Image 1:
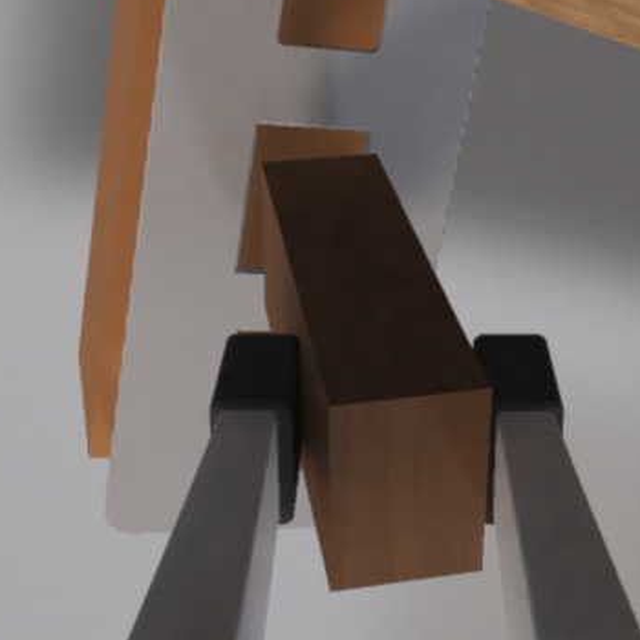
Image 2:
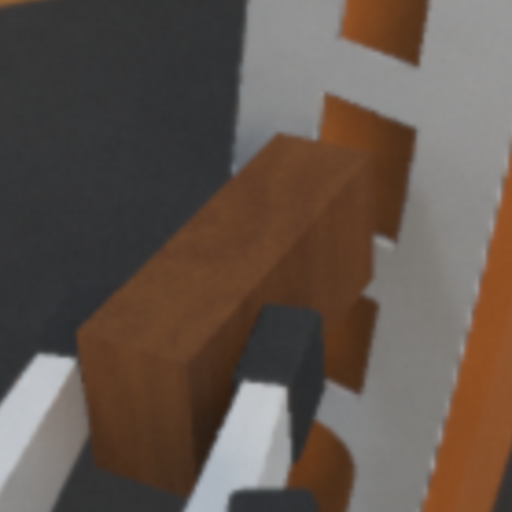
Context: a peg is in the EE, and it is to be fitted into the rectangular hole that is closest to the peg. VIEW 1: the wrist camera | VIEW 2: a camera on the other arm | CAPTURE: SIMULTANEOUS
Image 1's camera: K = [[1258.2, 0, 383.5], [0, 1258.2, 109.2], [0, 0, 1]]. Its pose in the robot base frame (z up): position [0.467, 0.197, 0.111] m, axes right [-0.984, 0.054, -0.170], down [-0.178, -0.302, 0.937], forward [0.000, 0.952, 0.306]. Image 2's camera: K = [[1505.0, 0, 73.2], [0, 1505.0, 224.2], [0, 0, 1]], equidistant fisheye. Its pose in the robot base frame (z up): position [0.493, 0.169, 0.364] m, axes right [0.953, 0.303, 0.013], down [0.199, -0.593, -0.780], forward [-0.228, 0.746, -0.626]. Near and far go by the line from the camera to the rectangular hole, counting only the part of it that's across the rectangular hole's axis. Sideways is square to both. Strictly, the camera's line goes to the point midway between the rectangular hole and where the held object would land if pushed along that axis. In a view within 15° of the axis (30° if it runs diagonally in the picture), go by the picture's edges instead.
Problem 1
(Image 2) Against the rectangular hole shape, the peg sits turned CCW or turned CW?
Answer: CCW

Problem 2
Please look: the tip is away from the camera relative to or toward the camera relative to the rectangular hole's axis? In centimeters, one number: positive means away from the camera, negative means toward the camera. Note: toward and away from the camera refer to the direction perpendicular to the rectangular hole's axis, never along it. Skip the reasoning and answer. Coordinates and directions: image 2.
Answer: +0.03

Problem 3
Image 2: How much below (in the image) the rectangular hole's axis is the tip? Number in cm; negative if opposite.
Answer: +0.01

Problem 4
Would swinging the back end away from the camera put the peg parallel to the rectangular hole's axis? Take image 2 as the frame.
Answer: Yes

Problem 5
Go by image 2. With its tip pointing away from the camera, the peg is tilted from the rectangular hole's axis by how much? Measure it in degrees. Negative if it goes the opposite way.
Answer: +4
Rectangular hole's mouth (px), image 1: (303, 201)
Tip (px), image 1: (319, 231)
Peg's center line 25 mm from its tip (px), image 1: (346, 308)
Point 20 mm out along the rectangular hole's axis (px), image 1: (329, 252)
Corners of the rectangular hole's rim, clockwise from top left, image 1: (259, 124), (369, 132), (344, 273), (237, 270)
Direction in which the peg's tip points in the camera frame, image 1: [-0.20, -0.37, 0.91]
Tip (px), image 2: (326, 205)
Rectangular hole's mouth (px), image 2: (359, 171)
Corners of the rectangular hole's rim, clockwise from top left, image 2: (322, 93), (415, 131), (394, 248), (306, 209)
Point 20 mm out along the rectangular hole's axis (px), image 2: (307, 224)
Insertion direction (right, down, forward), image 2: [0.60, -0.50, 0.63]
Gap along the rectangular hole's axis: 1.27 cm
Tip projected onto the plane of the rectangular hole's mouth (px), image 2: (358, 173)
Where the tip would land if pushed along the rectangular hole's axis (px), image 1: (303, 199)
